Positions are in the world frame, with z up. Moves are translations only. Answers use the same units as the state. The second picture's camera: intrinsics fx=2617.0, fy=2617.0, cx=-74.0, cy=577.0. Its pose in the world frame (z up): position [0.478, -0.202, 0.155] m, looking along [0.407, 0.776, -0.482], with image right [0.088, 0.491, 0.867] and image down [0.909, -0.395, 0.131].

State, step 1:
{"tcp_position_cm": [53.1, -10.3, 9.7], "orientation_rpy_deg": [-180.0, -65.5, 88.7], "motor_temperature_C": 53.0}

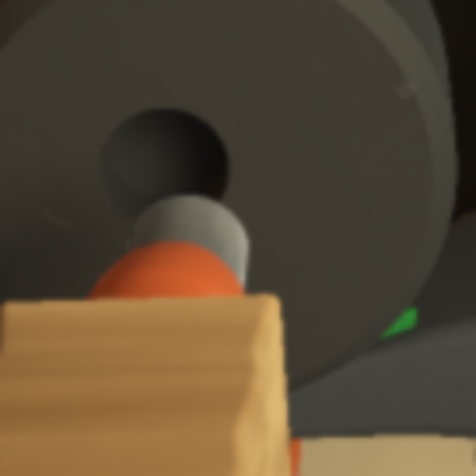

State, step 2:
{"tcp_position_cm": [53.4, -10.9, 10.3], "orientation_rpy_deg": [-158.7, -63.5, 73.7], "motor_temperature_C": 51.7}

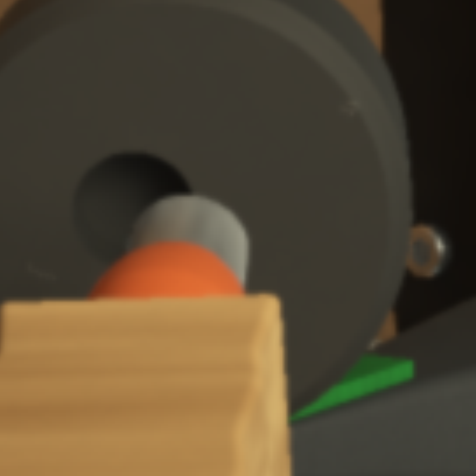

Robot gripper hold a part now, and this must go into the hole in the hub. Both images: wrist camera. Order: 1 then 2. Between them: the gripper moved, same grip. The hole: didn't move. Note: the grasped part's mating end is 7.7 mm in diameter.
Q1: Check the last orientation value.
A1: [-158.7, -63.5, 73.7]
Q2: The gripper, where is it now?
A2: [53.4, -10.9, 10.3]
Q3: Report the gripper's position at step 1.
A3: [53.1, -10.3, 9.7]
